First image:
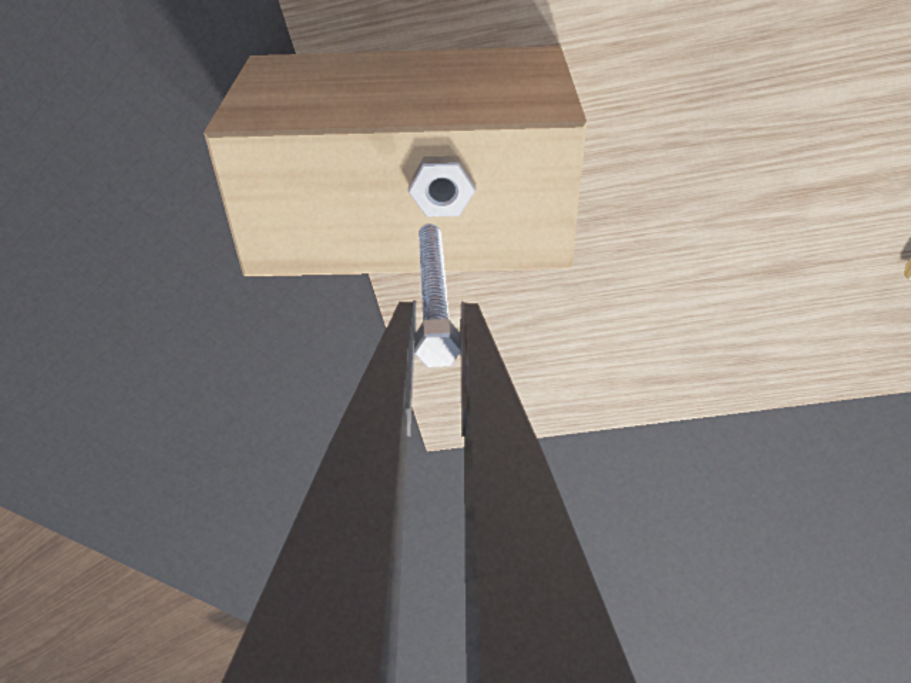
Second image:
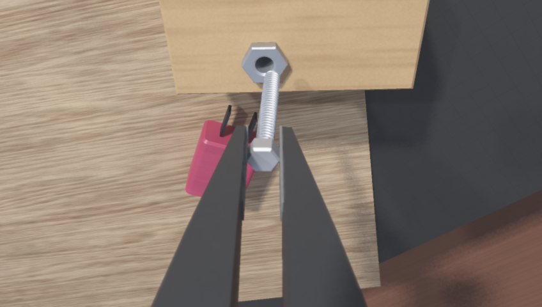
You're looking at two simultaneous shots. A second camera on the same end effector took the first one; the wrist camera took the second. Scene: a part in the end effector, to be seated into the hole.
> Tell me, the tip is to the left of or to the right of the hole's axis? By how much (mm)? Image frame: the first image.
left, 2 mm
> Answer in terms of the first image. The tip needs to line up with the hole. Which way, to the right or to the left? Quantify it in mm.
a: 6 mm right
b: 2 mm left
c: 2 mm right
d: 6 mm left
c
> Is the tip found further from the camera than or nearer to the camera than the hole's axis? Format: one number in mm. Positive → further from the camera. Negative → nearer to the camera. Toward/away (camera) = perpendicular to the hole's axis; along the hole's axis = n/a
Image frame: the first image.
3
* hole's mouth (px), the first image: (441, 191)
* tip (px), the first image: (429, 232)
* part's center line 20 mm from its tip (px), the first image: (433, 287)
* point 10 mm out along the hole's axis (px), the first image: (441, 214)
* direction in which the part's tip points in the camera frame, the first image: [-0.06, -0.66, 0.75]
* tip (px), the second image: (272, 76)
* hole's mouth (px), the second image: (264, 66)
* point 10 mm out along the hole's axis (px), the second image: (264, 82)
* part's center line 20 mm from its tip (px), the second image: (267, 115)
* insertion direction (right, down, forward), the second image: [0.00, -0.66, 0.75]
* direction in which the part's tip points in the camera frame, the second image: [0.06, -0.66, 0.75]
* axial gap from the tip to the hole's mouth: 12 mm
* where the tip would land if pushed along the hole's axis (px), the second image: (272, 57)
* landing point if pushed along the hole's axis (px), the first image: (430, 204)
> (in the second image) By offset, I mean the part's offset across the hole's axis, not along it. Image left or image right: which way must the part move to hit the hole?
Image left
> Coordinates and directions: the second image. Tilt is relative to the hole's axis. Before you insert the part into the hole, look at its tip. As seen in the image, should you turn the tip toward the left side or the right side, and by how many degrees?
The left side, 4 degrees
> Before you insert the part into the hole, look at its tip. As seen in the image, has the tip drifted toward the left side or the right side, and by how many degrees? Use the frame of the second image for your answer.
The right side, 4 degrees
